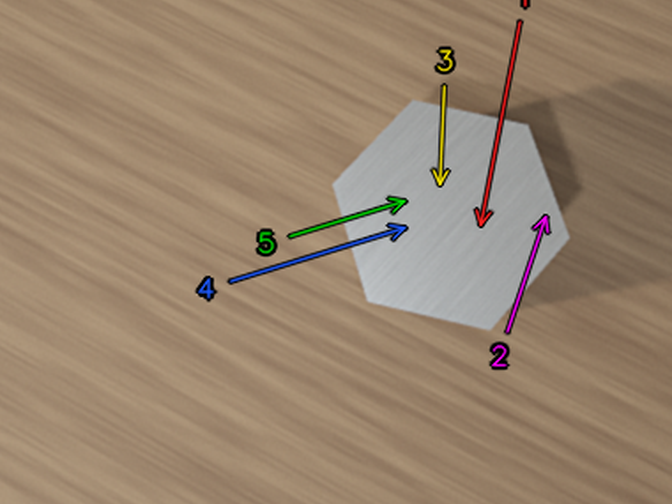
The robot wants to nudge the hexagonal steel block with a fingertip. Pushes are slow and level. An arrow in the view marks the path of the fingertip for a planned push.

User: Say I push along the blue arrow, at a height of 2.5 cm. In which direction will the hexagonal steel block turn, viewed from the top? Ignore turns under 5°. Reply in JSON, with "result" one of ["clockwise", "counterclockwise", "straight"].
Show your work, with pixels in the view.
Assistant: The push goes from [230, 281] to [404, 227].
In the view, it goes mostly right.
The center of mass is at [441, 217].
The push's line passes through the center of mass.
Pushing right, through the center of mass, slides it with almost no turn.
Answer: {"result": "straight"}
